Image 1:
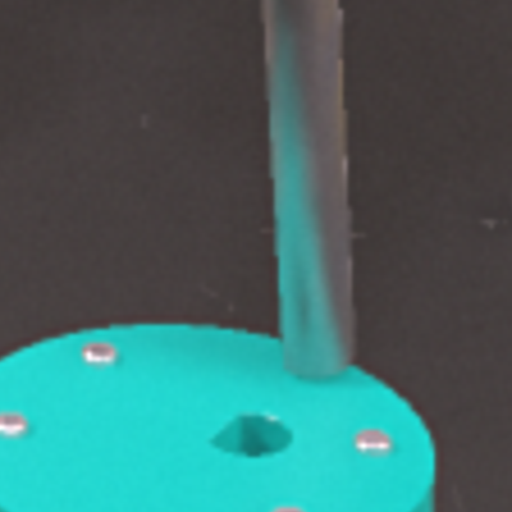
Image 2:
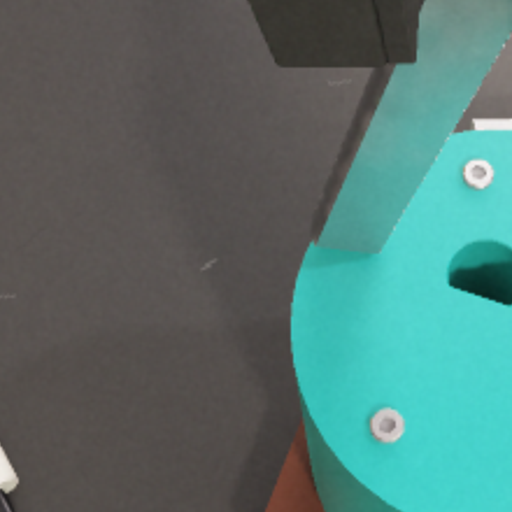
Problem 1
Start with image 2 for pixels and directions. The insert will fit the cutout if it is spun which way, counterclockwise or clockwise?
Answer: clockwise
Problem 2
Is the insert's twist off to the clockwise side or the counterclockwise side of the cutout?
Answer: counterclockwise
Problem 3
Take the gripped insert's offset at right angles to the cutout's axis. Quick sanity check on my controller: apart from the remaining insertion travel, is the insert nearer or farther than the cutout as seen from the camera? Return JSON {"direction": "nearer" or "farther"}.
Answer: {"direction": "farther"}
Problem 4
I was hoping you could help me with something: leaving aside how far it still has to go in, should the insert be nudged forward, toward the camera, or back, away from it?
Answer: forward
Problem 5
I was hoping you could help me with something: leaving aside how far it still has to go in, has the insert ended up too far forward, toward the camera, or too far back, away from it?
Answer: back
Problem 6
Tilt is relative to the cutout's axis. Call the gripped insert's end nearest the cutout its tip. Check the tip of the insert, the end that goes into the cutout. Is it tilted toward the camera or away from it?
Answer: Away from it
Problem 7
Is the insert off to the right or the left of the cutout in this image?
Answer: The left
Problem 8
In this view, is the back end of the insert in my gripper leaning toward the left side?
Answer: No
